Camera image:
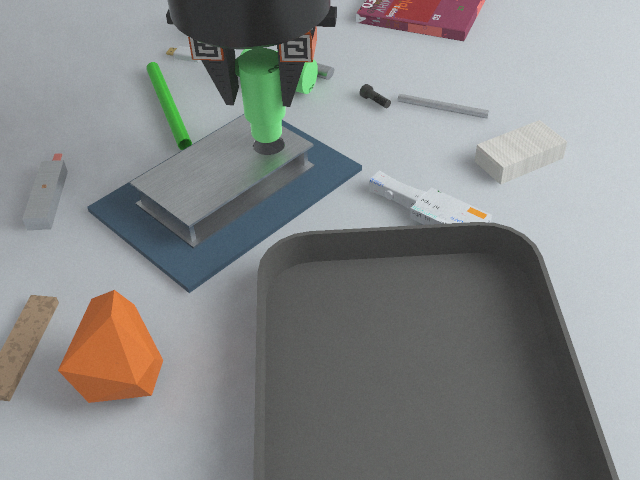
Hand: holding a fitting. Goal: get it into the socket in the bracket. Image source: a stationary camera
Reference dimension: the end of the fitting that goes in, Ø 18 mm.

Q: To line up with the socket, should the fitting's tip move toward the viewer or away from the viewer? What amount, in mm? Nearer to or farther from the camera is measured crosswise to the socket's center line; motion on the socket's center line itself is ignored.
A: 1.2 mm toward
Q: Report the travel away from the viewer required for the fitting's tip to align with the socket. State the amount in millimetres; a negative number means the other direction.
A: -1.2
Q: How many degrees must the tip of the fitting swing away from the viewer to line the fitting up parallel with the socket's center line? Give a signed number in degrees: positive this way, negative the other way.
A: -6
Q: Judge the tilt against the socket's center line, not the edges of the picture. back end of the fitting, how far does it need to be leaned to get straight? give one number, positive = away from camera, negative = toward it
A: +6°
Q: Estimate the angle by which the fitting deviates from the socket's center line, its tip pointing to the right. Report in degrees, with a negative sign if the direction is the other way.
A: -1
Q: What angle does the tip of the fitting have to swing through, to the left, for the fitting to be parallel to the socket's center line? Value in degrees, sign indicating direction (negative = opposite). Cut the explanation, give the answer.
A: -1
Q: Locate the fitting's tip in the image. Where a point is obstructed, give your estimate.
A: (266, 132)
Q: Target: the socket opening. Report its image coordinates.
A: (268, 144)
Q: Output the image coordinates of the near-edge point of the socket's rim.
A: (269, 154)
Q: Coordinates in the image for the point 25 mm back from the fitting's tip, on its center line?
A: (263, 99)
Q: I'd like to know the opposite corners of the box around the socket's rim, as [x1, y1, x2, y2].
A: [253, 135, 284, 154]
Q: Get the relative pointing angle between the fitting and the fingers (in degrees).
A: 6
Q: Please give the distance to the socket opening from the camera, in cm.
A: 46.0 cm
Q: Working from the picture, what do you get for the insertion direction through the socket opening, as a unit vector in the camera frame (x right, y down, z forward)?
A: [0.04, 0.70, 0.71]
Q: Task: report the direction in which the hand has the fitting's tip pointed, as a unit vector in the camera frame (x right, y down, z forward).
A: [0.02, 0.63, 0.78]
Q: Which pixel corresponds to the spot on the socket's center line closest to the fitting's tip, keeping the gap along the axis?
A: (267, 134)
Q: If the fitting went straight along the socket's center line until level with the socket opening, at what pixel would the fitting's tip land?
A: (267, 143)
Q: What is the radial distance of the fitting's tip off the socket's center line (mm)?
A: 1.3
